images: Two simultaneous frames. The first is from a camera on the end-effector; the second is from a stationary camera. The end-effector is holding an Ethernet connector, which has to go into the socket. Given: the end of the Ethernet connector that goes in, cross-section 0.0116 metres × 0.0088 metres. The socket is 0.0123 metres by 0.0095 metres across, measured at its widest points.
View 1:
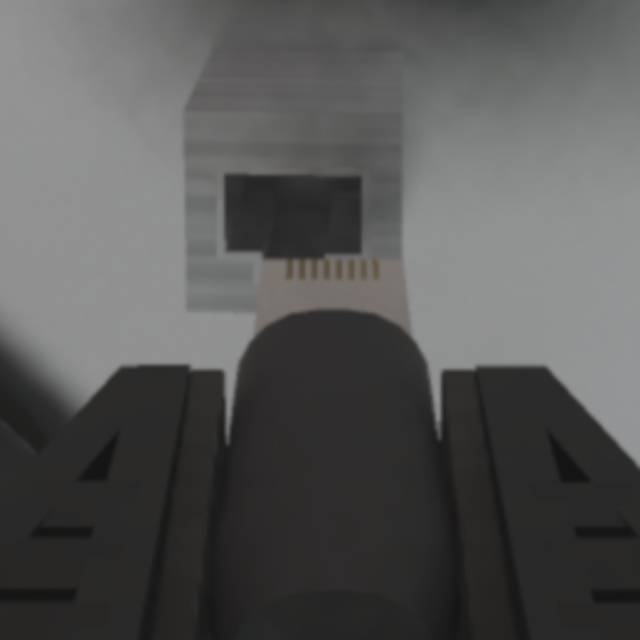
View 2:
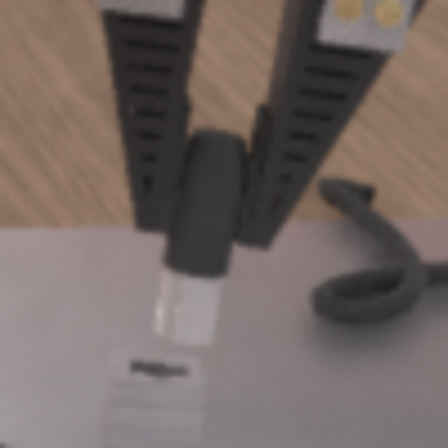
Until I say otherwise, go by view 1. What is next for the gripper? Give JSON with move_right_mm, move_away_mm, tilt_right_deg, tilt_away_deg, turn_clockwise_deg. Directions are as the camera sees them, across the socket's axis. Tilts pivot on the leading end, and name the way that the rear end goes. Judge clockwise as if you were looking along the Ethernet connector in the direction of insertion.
{"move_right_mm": -4.4, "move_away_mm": -2.7, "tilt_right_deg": -3, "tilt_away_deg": 0, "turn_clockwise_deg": 0}
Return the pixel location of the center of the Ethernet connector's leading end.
(332, 295)
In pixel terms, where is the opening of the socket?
(293, 214)
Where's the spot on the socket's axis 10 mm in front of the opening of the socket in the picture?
(283, 262)
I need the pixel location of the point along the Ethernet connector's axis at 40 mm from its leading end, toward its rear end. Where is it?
(333, 624)
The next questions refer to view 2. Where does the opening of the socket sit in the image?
(158, 369)
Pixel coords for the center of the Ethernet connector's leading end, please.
(182, 336)
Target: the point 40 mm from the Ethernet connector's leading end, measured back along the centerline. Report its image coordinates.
(215, 154)
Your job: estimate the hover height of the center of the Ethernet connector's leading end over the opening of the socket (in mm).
8.9 mm
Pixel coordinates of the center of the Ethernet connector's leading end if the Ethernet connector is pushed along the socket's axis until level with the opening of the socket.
(177, 376)
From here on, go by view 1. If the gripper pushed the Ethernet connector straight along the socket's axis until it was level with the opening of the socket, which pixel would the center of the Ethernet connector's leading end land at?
(337, 251)
